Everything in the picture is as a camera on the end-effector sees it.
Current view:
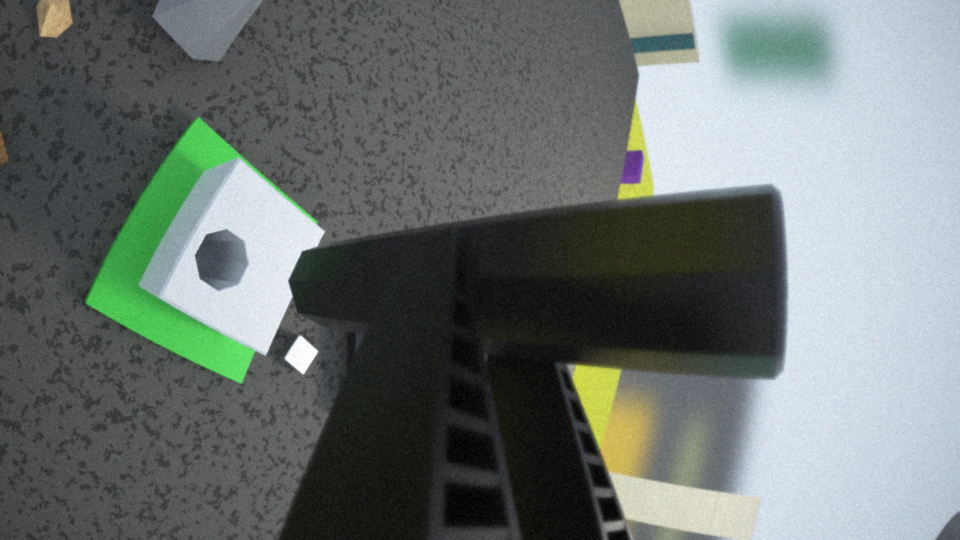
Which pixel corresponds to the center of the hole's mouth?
x=222, y=259
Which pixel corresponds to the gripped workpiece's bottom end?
x=324, y=284
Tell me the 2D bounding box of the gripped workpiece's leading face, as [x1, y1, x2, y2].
[291, 248, 355, 320]
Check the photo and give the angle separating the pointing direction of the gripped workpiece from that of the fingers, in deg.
65°
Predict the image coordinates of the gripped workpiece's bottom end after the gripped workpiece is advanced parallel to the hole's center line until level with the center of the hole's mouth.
x=218, y=267
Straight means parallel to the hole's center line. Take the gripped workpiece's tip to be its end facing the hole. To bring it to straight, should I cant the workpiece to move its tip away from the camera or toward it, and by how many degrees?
Tip toward the camera, 10°
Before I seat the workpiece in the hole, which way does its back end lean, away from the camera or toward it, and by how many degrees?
Toward the camera, by 10 degrees.
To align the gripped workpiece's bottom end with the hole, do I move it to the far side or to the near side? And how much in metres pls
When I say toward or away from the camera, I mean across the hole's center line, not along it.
Far side, 0.0015 m
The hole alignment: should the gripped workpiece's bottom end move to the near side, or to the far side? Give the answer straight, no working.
Far side
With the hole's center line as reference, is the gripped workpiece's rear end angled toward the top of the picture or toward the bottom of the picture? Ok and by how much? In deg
Up, 4°
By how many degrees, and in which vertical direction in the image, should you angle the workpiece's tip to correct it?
4° up
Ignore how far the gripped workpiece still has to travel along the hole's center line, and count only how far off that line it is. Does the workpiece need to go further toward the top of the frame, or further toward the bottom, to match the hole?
Further toward the top
